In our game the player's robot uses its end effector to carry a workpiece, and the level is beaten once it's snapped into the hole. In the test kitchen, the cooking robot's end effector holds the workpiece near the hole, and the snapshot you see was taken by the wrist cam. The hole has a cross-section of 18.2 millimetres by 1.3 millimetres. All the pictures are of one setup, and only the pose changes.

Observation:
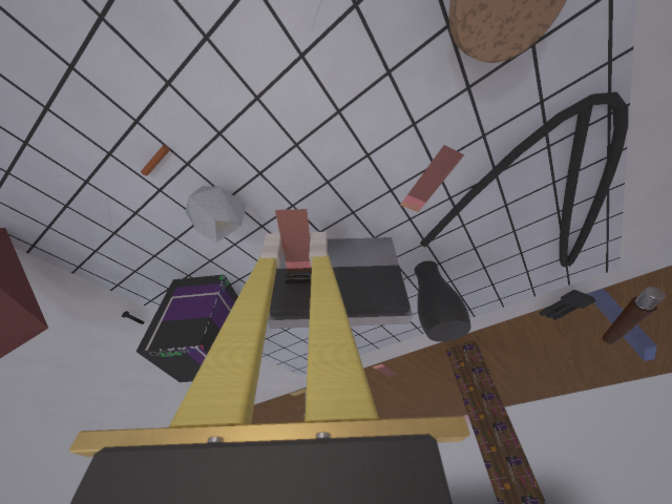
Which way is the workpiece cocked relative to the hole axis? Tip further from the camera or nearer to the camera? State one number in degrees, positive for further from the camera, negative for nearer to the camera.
0
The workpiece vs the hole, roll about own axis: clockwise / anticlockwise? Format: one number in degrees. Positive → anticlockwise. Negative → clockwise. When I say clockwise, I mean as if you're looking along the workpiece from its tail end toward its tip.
0
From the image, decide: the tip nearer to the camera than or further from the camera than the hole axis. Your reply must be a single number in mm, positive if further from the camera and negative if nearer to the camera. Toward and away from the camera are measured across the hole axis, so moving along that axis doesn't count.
0.0
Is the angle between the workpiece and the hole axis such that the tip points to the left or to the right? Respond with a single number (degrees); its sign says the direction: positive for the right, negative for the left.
0
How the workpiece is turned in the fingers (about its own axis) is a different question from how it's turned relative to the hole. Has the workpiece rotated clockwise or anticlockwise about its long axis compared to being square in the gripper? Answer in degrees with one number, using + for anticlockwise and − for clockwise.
0
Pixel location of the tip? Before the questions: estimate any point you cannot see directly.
[300, 271]
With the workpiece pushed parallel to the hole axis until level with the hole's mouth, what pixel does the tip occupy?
[301, 275]

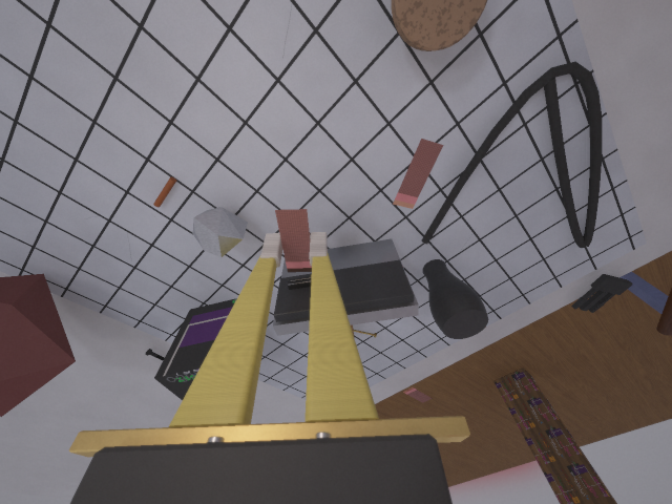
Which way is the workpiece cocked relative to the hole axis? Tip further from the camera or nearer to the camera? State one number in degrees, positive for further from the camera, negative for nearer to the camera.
11
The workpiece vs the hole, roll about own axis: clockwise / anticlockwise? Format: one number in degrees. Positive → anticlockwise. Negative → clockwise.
-2
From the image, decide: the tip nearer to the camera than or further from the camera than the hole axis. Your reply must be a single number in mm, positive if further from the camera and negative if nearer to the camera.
-2.1
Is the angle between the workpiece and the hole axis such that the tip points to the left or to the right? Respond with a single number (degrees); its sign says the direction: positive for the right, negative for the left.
-6
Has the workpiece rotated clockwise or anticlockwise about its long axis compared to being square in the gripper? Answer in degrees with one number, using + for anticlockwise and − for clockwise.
0
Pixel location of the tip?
[300, 271]
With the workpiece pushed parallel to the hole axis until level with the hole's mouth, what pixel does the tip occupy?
[303, 281]

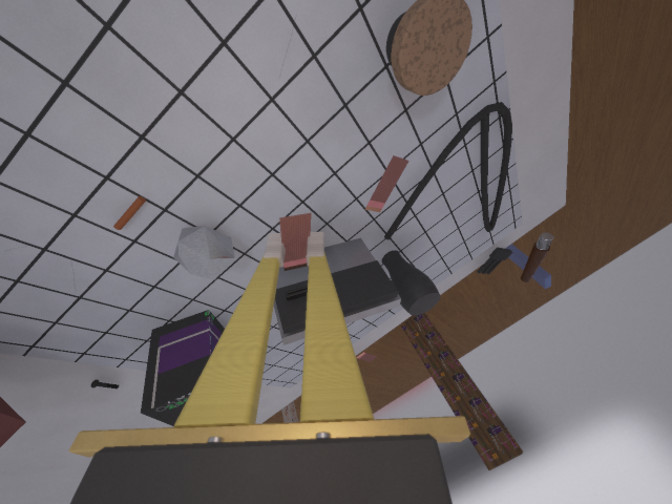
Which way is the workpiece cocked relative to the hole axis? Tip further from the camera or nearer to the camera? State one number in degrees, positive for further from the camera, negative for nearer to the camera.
10
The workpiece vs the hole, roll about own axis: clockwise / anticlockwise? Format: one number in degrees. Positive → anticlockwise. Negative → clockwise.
-1
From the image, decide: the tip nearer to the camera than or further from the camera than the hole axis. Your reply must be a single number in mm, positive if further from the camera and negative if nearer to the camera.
-0.2
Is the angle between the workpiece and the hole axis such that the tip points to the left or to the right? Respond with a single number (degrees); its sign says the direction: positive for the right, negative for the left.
-5
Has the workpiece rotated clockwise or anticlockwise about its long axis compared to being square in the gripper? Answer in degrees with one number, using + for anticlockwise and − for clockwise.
17
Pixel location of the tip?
[296, 268]
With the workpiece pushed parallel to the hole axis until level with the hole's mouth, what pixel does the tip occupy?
[300, 290]

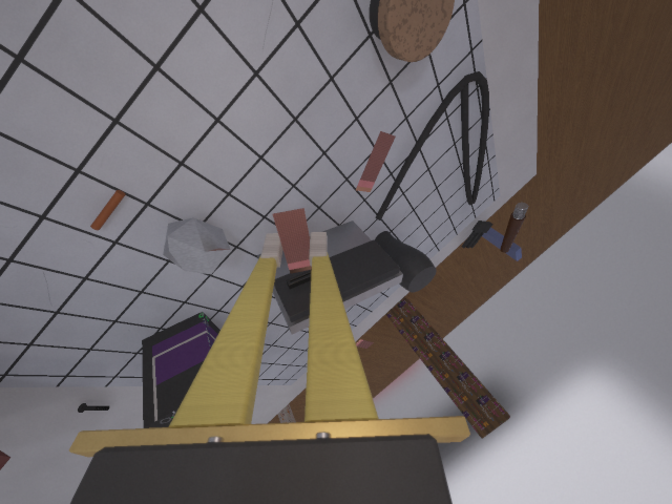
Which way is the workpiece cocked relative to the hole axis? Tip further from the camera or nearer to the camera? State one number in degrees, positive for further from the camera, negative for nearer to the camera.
1
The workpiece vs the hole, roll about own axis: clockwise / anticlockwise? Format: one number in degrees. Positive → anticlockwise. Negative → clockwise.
-16
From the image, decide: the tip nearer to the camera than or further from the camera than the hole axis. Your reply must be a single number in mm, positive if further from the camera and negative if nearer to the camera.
-5.9
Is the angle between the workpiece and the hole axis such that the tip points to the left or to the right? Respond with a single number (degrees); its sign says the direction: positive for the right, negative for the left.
3
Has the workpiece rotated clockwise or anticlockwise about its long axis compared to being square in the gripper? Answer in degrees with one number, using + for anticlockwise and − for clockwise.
10
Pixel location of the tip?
[303, 270]
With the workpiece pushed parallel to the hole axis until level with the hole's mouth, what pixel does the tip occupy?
[304, 282]

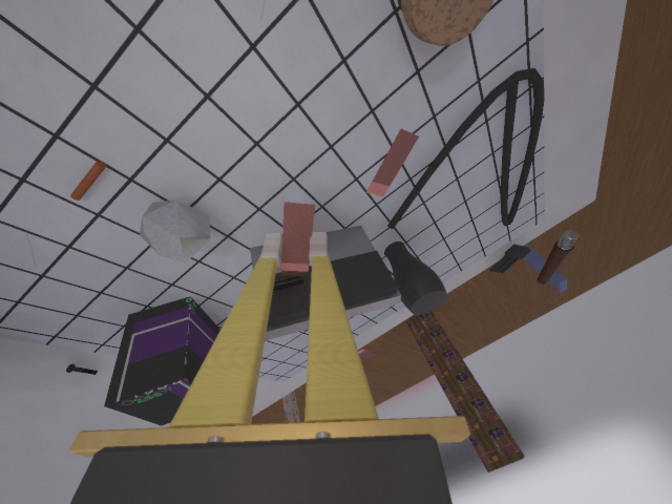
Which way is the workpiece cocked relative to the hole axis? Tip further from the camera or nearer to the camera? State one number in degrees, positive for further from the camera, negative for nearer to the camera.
-11
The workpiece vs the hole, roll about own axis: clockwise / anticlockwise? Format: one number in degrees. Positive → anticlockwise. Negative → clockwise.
-12
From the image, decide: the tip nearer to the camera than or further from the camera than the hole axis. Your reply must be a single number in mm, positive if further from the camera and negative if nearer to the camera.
0.1
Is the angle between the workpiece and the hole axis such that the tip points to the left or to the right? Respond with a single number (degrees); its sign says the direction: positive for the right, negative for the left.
-11
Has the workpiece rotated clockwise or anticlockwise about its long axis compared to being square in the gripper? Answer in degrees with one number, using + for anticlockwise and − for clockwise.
5
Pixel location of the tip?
[294, 275]
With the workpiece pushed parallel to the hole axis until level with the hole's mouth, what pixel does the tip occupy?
[294, 277]

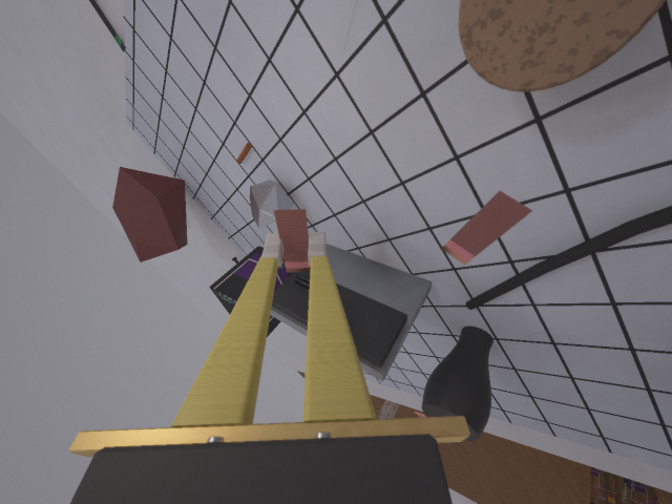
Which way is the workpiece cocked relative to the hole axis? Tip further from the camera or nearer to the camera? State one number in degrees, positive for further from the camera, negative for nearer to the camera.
4
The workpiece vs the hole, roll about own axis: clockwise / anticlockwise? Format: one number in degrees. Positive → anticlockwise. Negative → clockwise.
35
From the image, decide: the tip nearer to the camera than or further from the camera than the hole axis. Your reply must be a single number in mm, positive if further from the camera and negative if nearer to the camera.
-2.0
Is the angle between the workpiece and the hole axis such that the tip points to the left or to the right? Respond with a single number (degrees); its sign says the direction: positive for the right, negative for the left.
-6
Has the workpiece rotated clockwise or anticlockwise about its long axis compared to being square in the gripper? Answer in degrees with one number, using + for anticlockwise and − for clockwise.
0
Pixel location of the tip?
[299, 271]
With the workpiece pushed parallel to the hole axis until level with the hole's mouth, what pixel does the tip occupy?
[303, 284]
